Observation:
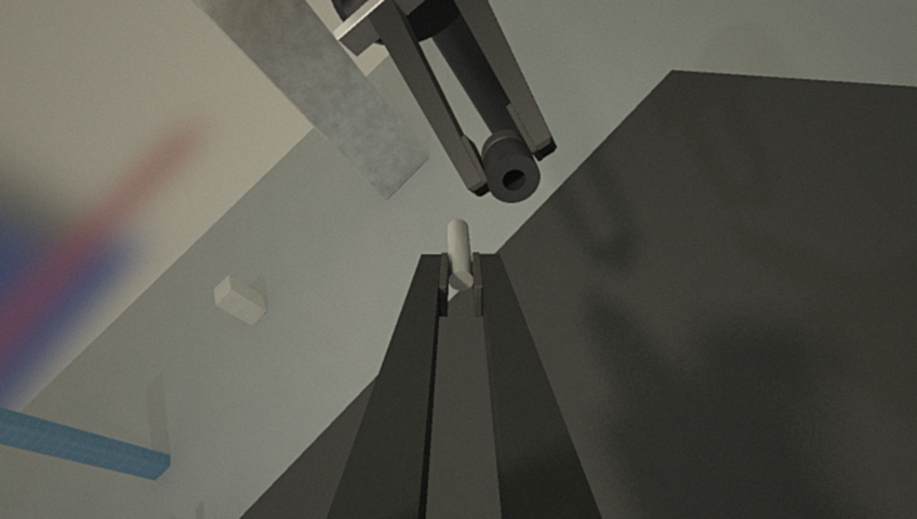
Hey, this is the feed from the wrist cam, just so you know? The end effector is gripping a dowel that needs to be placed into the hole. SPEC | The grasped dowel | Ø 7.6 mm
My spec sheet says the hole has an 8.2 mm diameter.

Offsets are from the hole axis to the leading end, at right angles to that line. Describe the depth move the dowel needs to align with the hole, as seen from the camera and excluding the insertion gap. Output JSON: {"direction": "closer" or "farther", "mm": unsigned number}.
{"direction": "closer", "mm": 13.1}

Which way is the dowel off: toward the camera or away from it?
Away from the camera, 13.1 mm.

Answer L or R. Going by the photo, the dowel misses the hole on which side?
L

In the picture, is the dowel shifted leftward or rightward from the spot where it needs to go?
It's shifted leftward.

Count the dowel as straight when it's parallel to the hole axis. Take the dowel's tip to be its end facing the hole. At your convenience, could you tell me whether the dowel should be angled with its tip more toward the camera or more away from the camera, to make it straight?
Toward

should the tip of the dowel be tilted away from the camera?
no

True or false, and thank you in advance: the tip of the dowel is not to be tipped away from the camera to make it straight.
True
